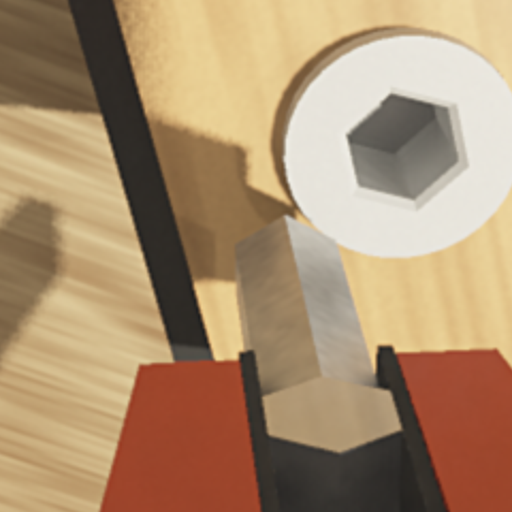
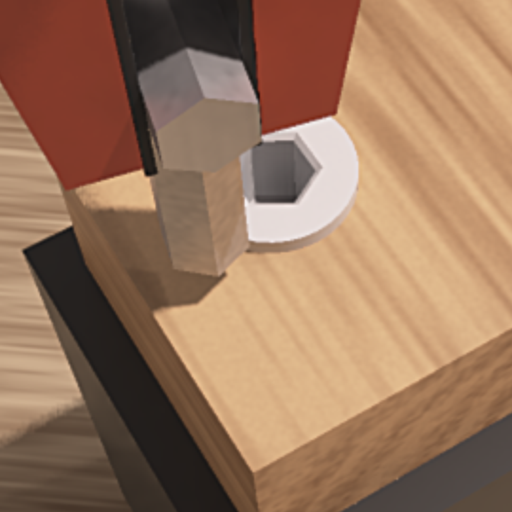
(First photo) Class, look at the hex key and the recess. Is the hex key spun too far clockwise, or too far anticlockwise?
clockwise
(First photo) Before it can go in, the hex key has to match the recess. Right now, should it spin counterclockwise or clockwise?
counterclockwise
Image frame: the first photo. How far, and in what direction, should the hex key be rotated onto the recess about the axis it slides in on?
12 degrees counterclockwise
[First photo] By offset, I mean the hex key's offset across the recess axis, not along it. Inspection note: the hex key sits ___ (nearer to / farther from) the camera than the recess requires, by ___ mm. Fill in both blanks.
Farther from, 5 mm
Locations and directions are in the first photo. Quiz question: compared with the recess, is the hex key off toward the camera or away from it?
Away from it
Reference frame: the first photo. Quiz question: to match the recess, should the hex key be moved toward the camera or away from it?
Toward it
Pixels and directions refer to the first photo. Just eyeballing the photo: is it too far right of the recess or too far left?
It's too far left.
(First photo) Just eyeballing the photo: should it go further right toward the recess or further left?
It should go further right.
